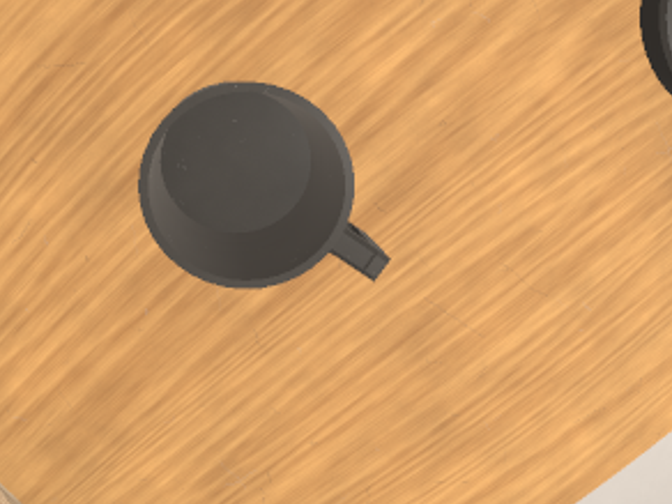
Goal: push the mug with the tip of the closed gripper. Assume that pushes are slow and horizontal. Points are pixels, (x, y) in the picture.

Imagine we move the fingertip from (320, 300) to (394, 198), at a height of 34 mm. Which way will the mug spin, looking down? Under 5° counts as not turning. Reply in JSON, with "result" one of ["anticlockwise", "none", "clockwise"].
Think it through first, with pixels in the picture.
In the picture, it goes mostly up.
The center of mass is at (252, 177).
The push's line passes right of the center of mass.
Pushing up, right of the center of mass, turns it counterclockwise.
Answer: {"result": "anticlockwise"}
